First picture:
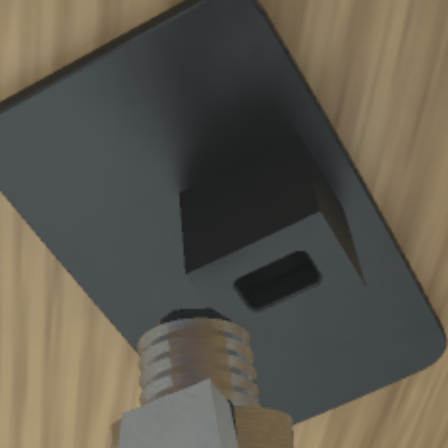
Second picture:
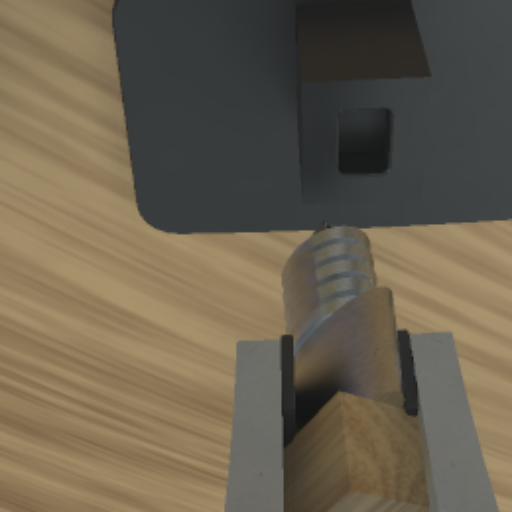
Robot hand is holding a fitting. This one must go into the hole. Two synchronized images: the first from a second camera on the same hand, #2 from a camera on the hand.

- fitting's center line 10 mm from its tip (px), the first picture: [196, 360]
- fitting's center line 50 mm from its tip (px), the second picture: [353, 490]
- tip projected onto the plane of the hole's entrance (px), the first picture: [189, 287]
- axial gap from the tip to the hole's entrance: 7.7 mm
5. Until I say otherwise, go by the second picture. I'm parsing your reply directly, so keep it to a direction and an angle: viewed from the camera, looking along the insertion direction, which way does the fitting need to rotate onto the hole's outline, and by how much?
counterclockwise 30°
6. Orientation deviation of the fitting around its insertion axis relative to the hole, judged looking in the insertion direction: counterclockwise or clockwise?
clockwise
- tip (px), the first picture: [191, 316]
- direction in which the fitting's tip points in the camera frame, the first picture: [0.03, -0.53, 0.85]
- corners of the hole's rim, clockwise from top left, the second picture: [339, 111], [392, 109], [388, 174], [338, 176]
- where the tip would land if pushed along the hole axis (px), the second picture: [319, 207]
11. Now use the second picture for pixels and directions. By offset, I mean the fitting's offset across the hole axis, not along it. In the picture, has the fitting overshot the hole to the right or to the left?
It has overshot to the left.
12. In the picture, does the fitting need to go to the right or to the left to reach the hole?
It needs to go to the right.
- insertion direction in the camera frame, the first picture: [0.05, -0.50, 0.86]
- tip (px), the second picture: [322, 237]
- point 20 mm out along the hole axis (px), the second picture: [376, 226]
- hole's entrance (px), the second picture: [364, 144]
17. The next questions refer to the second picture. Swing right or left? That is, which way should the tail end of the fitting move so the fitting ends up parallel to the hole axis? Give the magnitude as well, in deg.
left, 2°
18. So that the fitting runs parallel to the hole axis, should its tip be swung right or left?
right
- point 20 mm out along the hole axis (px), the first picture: [292, 363]
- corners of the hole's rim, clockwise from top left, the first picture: [232, 282], [303, 249], [323, 281], [254, 312]
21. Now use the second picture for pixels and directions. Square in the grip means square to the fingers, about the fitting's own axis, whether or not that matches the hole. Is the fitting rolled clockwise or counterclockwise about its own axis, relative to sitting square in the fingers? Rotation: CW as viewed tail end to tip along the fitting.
clockwise
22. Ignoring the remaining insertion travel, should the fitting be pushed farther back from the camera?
No.
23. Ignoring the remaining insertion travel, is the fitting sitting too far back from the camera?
Yes.
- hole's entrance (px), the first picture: [278, 282]
